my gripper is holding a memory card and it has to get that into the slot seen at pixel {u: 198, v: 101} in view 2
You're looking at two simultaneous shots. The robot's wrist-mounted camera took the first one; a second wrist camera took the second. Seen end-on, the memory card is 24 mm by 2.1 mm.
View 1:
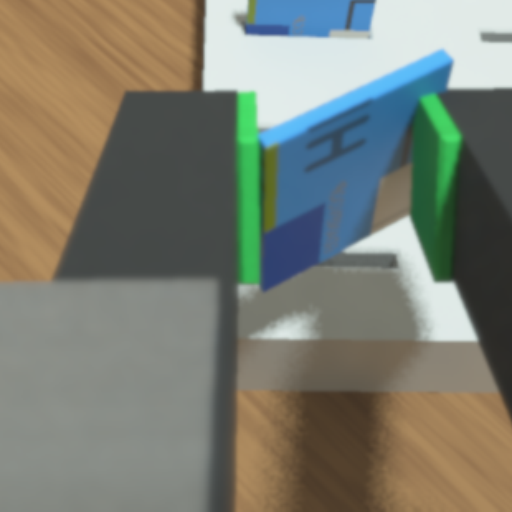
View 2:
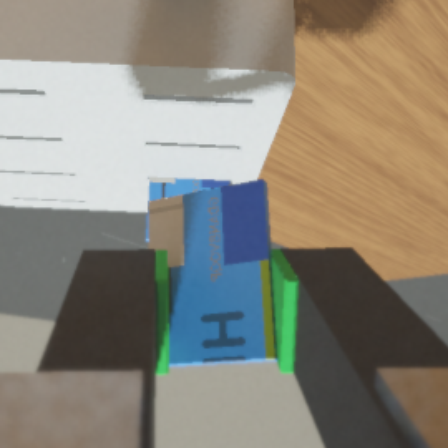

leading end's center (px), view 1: [338, 245]
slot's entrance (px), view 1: [322, 257]
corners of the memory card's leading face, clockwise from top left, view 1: [255, 280], [408, 200], [417, 211], [263, 293]
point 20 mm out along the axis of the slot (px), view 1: [337, 189]
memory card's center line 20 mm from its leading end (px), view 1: [349, 159]
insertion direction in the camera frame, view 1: [-0.05, 0.67, 0.74]
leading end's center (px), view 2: [205, 191]
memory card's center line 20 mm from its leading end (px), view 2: [208, 295]
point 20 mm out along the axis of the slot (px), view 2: [195, 184]
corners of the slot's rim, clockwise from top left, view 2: [143, 95], [254, 100], [252, 106], [143, 101]
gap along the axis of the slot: 26.1 mm
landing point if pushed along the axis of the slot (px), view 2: [208, 71]
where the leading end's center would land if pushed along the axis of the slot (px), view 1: [317, 332]
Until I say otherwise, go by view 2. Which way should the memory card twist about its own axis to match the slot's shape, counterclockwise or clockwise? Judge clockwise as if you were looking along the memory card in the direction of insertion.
clockwise
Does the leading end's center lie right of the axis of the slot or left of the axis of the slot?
right
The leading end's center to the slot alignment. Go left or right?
left
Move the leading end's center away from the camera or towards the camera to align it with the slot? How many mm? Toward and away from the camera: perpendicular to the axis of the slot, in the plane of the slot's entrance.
12.6 mm away
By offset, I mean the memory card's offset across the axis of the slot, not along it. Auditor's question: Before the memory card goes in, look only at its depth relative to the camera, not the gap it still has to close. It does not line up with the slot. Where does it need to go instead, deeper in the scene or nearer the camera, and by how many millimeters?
Deeper in the scene, 12.6 mm
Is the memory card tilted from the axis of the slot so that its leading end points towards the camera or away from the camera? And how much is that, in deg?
0 degrees
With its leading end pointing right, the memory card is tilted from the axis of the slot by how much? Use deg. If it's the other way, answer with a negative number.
-3
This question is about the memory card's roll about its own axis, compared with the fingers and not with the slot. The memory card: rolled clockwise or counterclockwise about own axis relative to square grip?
counterclockwise
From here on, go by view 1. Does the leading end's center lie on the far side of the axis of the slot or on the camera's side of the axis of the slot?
camera's side
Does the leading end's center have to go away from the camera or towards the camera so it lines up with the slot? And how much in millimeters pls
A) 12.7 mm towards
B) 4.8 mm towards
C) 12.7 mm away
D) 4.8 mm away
C
